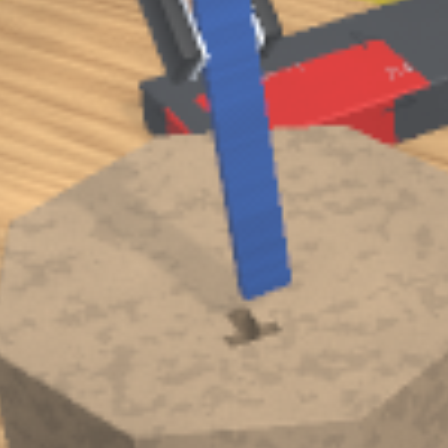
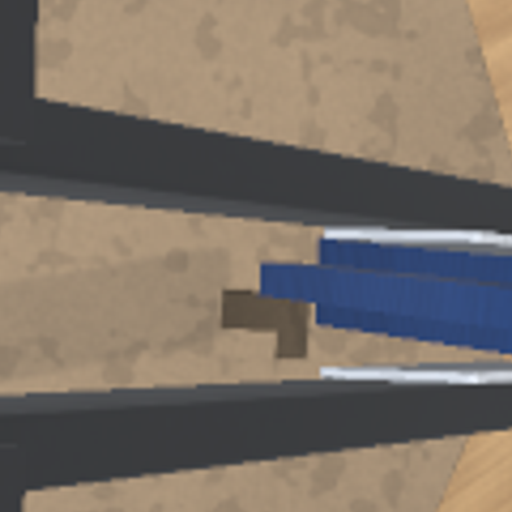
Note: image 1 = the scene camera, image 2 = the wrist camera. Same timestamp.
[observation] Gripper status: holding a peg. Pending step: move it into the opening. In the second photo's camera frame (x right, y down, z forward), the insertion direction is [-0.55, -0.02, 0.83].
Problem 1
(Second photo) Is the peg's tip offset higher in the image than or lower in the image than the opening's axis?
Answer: higher
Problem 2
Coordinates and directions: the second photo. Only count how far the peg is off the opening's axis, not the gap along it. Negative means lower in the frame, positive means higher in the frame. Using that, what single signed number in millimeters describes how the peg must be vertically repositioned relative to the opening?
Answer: -2.9 mm
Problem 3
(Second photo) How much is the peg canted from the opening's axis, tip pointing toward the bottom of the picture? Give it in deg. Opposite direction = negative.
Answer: -2.5
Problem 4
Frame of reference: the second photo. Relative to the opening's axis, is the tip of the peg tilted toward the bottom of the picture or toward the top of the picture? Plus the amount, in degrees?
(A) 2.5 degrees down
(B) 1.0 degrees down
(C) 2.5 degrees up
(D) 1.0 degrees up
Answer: C
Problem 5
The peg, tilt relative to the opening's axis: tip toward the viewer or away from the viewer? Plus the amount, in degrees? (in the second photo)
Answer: 0.1 degrees toward
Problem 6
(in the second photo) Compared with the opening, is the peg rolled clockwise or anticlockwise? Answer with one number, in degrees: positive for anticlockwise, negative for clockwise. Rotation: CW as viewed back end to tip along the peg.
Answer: 1.9
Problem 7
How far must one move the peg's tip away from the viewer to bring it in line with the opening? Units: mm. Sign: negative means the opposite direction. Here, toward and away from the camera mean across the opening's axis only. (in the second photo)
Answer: 0.1
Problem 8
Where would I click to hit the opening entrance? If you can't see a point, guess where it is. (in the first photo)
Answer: (246, 324)
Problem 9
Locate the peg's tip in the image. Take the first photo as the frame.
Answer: (258, 281)
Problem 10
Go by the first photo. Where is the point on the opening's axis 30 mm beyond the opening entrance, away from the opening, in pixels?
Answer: (228, 166)
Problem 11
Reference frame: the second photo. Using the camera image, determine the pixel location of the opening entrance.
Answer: (266, 311)
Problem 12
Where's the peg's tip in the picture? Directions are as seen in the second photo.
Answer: (299, 279)
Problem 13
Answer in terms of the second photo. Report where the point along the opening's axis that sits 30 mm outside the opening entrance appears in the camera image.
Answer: (414, 316)
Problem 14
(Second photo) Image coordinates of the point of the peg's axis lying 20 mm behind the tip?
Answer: (399, 291)
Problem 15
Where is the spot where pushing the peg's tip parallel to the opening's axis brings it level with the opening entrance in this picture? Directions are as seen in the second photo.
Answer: (266, 279)
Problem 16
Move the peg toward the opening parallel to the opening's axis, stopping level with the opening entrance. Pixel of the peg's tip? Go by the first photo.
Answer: (262, 317)
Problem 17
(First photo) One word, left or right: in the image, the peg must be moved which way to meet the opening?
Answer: left
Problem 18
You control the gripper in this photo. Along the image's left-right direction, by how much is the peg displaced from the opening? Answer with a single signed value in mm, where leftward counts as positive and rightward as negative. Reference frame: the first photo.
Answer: -2.7 mm
